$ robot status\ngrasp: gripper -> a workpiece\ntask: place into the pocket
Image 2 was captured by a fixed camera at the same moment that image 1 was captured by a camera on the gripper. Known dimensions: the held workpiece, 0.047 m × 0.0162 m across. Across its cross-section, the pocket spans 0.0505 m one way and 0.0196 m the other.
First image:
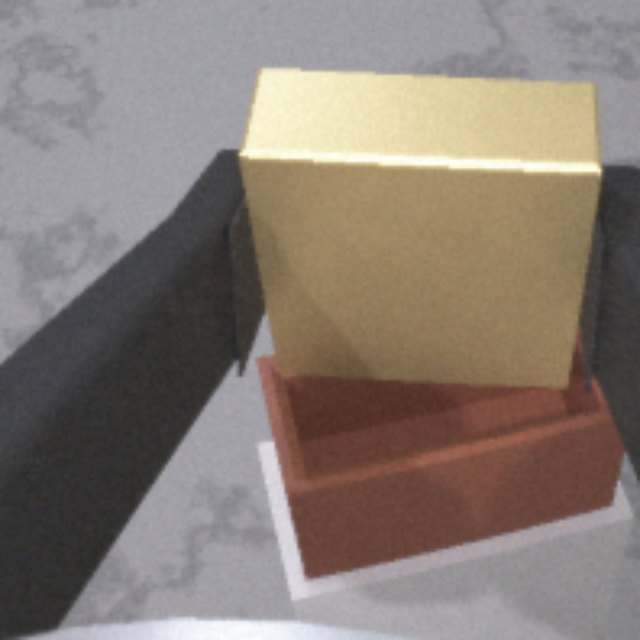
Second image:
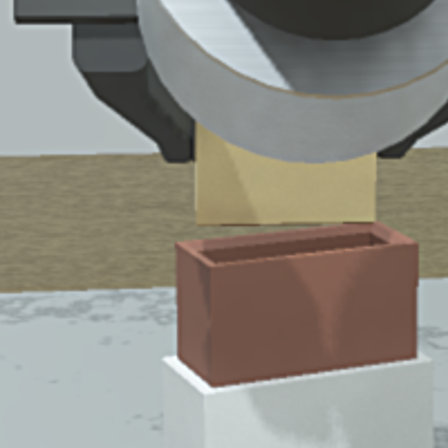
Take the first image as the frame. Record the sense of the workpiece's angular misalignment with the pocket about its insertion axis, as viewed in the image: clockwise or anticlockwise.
clockwise

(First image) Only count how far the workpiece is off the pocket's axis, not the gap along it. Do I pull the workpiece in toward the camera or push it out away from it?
Pull it in toward the camera, 5.3 mm.

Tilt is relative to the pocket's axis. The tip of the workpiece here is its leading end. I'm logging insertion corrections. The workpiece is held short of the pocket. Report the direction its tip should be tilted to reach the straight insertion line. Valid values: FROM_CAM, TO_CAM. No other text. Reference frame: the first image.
TO_CAM

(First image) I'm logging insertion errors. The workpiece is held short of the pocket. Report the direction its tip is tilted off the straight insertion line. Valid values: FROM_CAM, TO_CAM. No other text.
FROM_CAM

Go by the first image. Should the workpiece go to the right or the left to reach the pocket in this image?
The right
